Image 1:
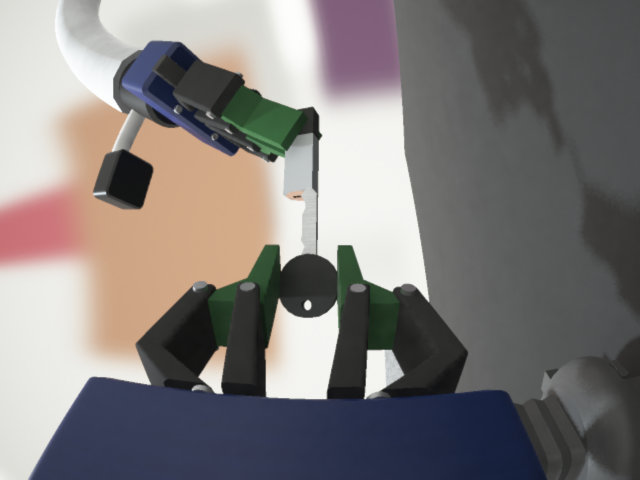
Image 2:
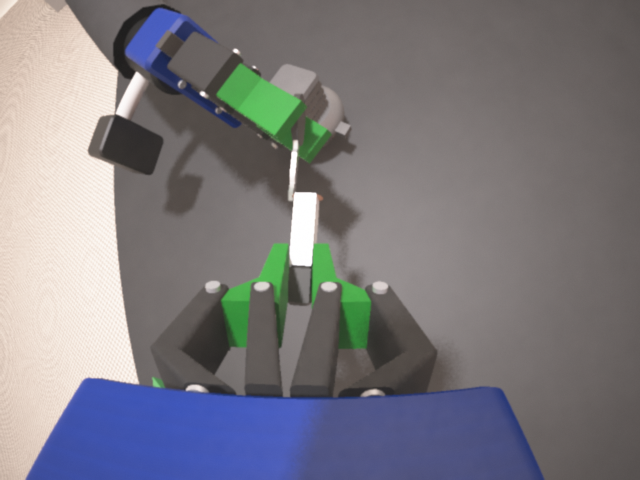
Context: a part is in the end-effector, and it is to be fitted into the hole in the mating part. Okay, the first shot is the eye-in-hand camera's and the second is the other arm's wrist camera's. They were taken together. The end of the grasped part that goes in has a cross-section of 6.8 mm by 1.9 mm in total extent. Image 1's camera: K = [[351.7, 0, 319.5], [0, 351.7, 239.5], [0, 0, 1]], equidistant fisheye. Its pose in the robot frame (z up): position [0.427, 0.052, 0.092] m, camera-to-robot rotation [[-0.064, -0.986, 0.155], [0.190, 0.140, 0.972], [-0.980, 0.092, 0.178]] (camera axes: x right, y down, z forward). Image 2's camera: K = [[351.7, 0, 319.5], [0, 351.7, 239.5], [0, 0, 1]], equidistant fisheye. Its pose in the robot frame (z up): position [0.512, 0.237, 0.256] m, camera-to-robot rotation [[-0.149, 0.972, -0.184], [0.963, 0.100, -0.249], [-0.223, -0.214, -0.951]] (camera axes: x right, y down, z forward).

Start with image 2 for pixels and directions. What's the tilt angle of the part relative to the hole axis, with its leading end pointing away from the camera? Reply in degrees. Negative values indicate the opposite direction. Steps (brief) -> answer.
Leading end at (291,200)
50 mm back along its center line: (300,100)
If it were straight, that would be at (300,100)
The difference has a component of 0.0 px towards the camera
At about 1.05 px/mm, that's 0.0 / 1.05 = 0.0 mm
Its tail end leans asin(0.0 / 50) = 0° that way
=> 0
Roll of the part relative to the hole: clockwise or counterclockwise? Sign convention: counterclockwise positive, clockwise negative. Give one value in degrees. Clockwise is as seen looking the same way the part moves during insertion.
+1
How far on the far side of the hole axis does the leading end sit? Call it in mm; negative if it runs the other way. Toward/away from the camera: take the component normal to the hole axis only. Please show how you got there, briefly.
Image 2: leading end at (291,200), hole at (307,197)
Image 1: leading end at (309,188), hole at (300,196)
Let g be the gap along the axis, d the offset away from image 2's camera, and s the offset to the right in image 2
s ≈ -6.7 mm
In image 2 it looks -2.0 mm out along the axis: 0.97 g - 0.26 d - 0.01 s = -2.0
In image 1 it looks 3.5 mm across the axis (right is positive): 0.85 d + 0.53 s = 3.5
Solving: g = 0.1 mm, d = 8.3 mm
=> +8.3
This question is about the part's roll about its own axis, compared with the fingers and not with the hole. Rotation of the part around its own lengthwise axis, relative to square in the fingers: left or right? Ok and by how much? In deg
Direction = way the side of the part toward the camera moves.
right, 19°
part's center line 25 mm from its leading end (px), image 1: (308,249)
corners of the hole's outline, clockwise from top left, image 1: (292,196), (307,194), (309,196), (294,197)
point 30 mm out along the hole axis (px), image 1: (299,265)
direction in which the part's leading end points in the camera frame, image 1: [0.01, -0.98, 0.21]
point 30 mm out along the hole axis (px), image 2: (312,131)
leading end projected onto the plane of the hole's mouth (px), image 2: (291,201)
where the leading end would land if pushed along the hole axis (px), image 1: (309,188)
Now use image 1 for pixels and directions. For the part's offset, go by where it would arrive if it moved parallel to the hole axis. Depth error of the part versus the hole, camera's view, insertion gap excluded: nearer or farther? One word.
nearer
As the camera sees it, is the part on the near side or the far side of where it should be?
the near side
